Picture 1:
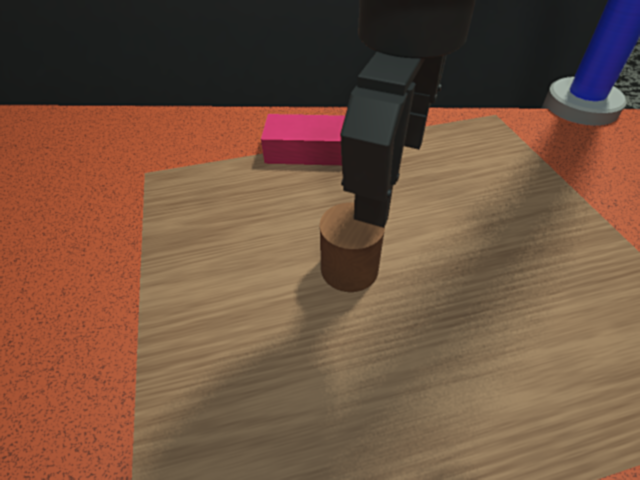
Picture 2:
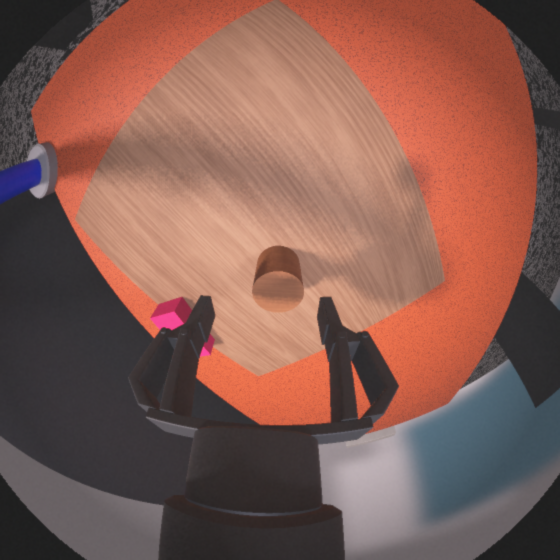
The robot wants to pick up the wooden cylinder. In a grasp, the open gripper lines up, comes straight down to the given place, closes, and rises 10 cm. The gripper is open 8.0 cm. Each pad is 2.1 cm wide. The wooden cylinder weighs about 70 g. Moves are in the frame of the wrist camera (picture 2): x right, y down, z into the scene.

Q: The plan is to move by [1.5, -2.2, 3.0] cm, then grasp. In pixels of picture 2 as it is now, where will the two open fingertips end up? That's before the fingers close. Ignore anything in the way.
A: [239, 277] and [328, 278]

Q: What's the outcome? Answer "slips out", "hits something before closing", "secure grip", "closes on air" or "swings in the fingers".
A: closes on air

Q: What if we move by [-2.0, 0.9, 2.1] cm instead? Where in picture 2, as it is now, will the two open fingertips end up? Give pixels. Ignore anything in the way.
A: [199, 312] and [290, 315]

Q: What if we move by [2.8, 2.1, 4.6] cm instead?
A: [256, 322] and [337, 321]
